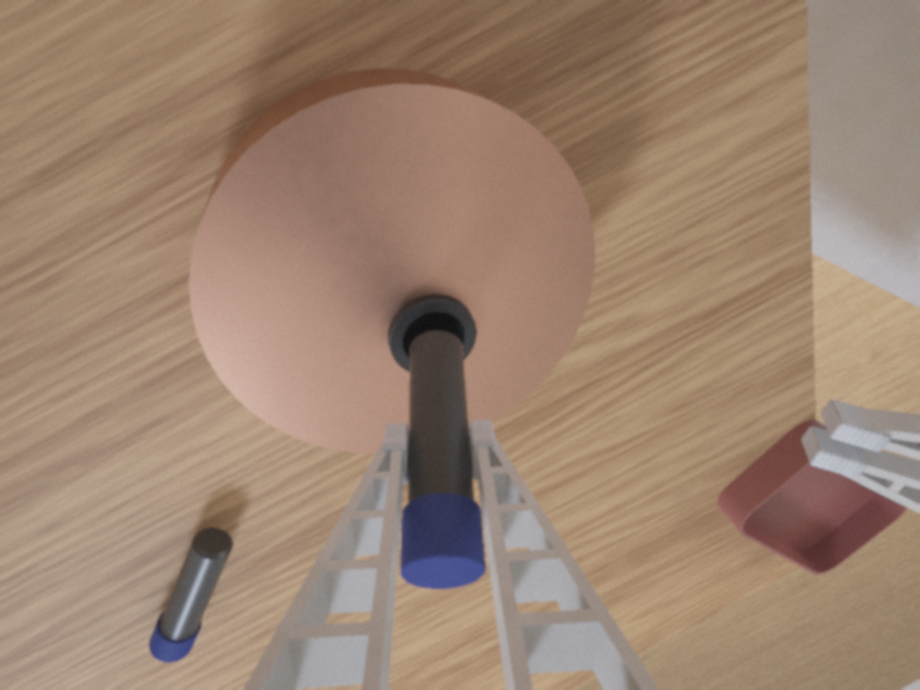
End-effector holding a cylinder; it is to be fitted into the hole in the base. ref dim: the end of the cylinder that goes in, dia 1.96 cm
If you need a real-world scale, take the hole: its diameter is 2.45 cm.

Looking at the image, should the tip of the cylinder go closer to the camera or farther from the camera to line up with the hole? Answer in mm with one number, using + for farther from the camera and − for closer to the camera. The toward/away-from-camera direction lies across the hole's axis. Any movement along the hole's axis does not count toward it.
0.5
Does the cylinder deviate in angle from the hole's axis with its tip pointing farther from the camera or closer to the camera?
Closer
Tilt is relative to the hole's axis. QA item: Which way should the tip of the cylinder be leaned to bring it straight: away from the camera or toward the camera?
The tip should be leaned 9° away from the camera.
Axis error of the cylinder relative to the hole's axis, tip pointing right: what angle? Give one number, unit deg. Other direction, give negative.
16
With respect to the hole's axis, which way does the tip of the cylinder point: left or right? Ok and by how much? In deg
16° right
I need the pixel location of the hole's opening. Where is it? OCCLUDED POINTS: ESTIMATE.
(434, 339)
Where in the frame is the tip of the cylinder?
(436, 345)
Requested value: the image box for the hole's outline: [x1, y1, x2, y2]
[402, 311, 465, 366]
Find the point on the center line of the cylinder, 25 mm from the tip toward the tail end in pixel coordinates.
(437, 399)
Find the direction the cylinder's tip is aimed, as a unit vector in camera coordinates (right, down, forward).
[-0.06, -0.71, 0.70]
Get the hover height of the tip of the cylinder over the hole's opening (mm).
4.7
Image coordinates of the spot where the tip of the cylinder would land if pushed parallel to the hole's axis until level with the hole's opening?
(433, 339)
